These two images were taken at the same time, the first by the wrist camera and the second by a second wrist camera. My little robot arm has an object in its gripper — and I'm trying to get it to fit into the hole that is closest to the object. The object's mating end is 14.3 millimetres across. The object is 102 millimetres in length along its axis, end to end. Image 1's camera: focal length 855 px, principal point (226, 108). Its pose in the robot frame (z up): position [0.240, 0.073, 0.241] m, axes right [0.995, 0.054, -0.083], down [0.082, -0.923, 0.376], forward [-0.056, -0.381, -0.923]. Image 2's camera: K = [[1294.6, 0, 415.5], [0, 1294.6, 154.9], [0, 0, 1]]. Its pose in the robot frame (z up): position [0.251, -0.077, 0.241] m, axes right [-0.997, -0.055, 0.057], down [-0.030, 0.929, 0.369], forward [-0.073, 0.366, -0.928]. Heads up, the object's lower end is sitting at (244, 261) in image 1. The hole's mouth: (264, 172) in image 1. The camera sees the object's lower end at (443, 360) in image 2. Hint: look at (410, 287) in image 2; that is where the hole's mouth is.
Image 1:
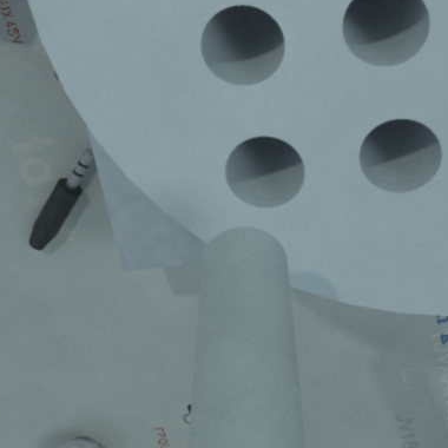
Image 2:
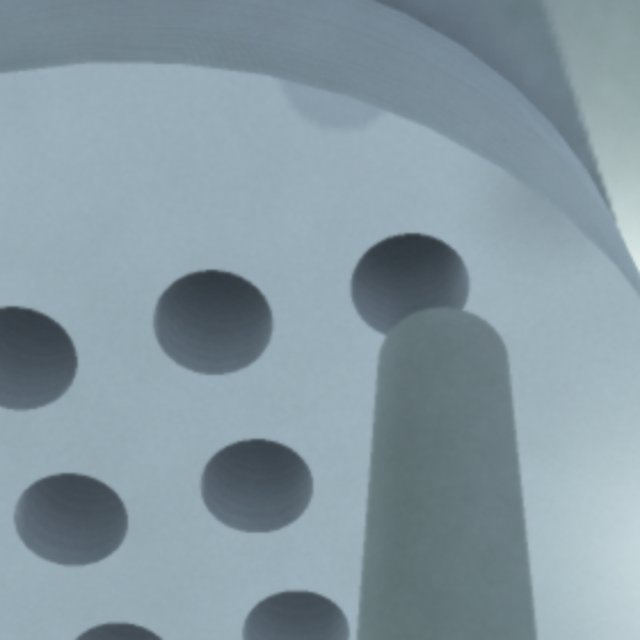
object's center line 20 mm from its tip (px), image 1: (245, 335)
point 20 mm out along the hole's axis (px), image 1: (260, 224)
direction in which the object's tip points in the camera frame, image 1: [0.01, -0.37, 0.93]
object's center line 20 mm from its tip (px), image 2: (444, 470)
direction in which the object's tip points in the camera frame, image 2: [0.01, -0.37, 0.93]
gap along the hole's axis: 25.2 mm
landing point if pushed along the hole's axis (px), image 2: (428, 258)
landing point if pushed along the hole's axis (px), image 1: (252, 190)
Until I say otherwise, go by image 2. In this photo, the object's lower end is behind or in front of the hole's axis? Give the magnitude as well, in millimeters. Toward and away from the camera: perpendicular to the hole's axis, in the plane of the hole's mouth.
3.8 mm in front
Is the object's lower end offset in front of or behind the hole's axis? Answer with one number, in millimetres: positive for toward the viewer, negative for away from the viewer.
3.8
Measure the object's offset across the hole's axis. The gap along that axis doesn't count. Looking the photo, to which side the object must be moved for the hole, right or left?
Left
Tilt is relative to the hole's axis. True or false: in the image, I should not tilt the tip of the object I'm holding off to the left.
False
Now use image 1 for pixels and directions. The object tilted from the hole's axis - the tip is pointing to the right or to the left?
left
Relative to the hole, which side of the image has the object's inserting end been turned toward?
Left
